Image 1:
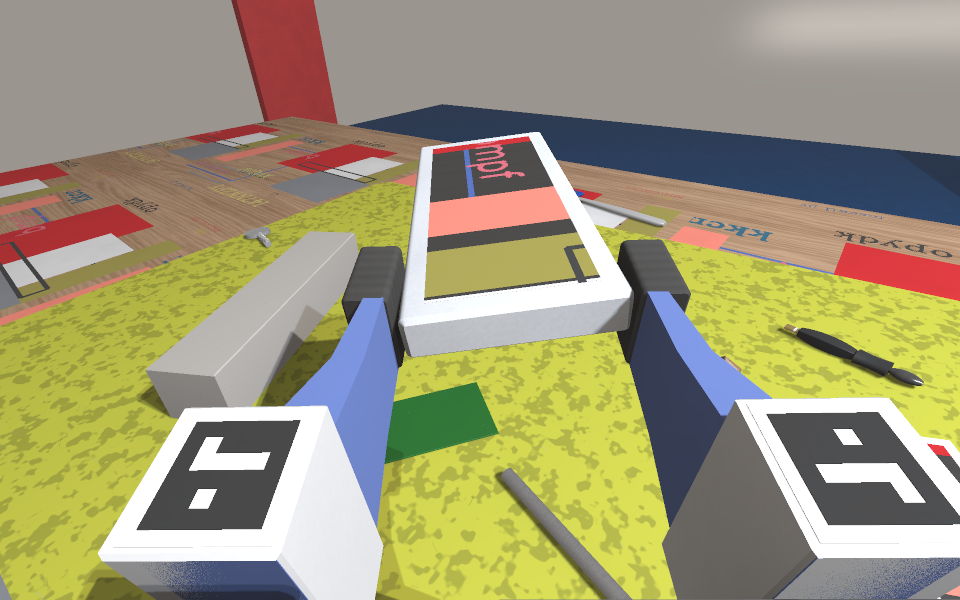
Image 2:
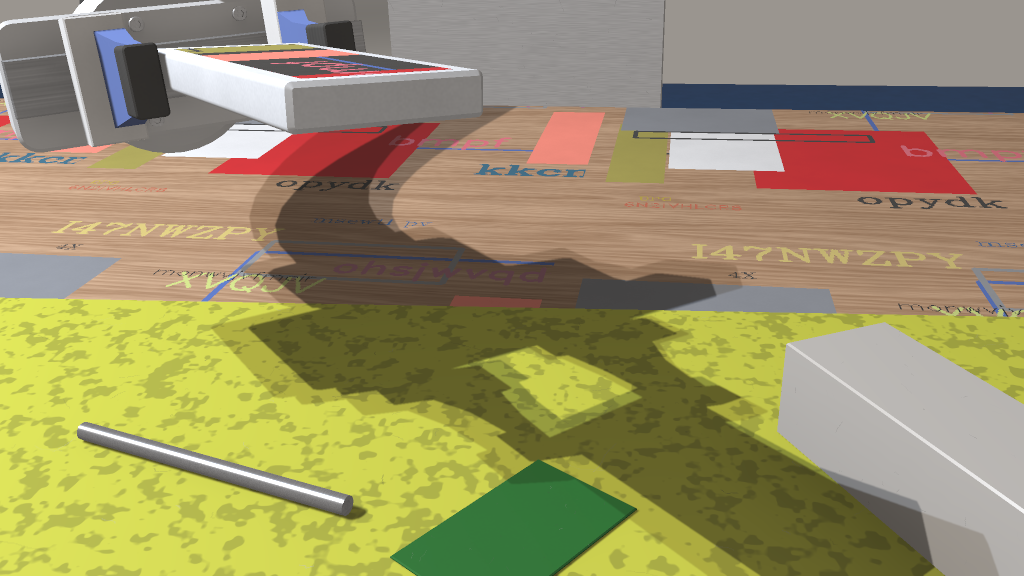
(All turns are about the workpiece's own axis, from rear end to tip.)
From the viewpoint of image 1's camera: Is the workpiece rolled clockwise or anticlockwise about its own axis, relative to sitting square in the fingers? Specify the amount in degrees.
5 degrees anticlockwise
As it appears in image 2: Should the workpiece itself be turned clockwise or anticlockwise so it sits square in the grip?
anticlockwise
